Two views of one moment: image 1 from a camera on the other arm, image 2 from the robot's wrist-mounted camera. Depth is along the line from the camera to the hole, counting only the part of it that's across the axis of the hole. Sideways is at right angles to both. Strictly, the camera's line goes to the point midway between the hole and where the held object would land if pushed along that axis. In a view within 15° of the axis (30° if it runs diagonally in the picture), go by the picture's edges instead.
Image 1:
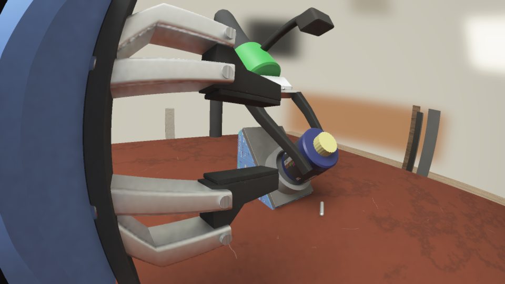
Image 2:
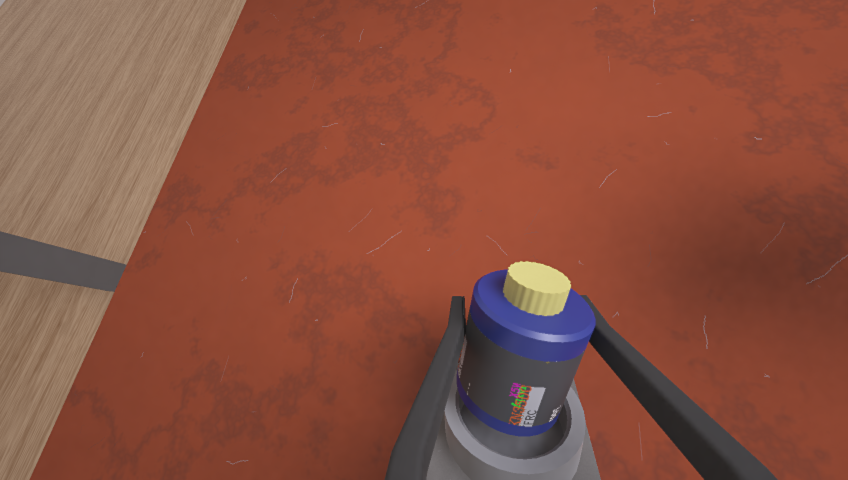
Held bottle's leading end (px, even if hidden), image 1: (297, 165)
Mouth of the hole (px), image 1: (293, 166)
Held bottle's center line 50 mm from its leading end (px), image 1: (316, 151)
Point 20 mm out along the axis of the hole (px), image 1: (301, 161)
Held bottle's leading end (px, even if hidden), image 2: (505, 389)
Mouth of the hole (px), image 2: (510, 402)
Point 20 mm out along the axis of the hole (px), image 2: (512, 376)
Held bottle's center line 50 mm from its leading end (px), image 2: (526, 319)
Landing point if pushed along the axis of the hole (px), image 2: (505, 398)
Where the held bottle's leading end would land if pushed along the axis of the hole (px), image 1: (295, 167)
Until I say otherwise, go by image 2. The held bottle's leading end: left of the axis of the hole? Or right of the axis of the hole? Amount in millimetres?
Left, 3.1 mm
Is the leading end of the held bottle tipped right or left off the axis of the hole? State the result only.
Left
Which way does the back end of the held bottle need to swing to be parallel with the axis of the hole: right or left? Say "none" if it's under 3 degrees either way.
Left
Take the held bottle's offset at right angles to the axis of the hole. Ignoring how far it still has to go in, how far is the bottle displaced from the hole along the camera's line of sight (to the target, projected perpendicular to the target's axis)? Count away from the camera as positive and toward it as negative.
+1.8 mm
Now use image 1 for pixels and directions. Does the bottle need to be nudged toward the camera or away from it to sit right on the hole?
Toward it
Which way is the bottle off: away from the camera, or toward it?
away
